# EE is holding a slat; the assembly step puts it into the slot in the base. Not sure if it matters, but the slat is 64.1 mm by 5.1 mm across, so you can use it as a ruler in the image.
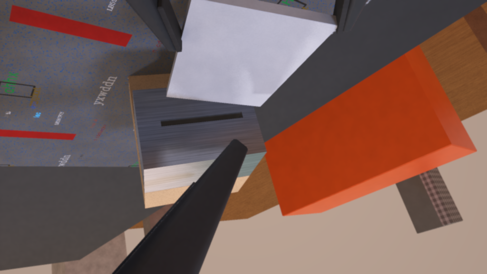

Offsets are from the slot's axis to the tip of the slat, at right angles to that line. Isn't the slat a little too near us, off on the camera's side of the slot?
Yes
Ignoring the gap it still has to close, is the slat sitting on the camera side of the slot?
Yes
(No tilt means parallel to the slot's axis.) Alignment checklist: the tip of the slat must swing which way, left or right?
right
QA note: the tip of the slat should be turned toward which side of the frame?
Right
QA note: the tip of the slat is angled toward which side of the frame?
Left
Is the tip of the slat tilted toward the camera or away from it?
away
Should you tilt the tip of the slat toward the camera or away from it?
toward
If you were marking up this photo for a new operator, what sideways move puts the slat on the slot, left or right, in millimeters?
Left, 4.2 mm
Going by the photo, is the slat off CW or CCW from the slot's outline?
It's off 11° CW.
